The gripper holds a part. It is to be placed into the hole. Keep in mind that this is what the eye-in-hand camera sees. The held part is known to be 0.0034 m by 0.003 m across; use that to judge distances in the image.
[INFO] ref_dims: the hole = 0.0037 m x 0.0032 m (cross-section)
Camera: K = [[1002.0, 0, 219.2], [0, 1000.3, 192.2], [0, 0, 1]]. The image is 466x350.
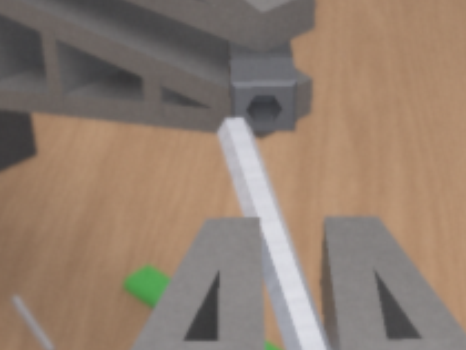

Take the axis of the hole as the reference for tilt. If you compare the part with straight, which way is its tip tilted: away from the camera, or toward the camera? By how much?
Toward the camera, 2 degrees
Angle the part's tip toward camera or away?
away
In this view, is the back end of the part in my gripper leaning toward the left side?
No
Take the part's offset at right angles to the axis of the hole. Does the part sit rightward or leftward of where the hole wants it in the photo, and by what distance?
Leftward, 3.2 mm
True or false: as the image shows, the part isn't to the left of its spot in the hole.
False
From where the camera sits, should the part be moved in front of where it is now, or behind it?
in front
